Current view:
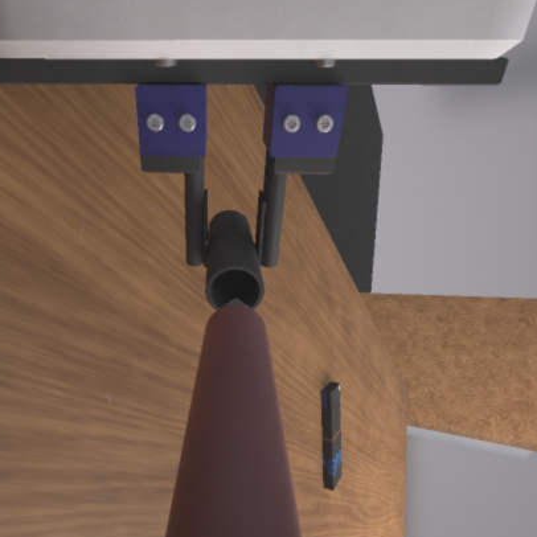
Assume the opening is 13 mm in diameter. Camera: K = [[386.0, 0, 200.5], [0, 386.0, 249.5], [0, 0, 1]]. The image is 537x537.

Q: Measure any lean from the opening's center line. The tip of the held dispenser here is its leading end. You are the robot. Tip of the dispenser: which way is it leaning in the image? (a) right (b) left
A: a
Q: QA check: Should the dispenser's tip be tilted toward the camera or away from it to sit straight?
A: The tip should be tilted 11° toward the camera.
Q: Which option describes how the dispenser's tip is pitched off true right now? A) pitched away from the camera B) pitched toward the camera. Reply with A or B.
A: A
